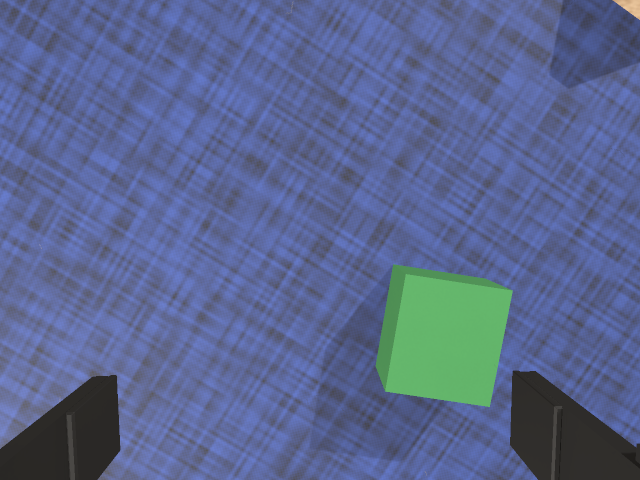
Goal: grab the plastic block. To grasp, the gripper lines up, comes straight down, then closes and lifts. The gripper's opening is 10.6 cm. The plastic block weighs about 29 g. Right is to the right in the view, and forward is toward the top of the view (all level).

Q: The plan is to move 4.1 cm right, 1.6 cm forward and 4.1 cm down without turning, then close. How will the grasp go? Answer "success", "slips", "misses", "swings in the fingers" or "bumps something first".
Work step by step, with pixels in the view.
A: Open fingertips: [283, 315] and [573, 313]
Their height above the table: 0.7 cm
Way in: clear.
The fingers overlap it by 1.6 cm from their tips.
Width at the pads: 3.7 cm
Once gripped, the pads press on it head-on.
Weight: about 29 g
Center of mass: [438, 331], 0.5 cm horizontally from the middle of where it's gripped
The pads can hold that.
Answer: success
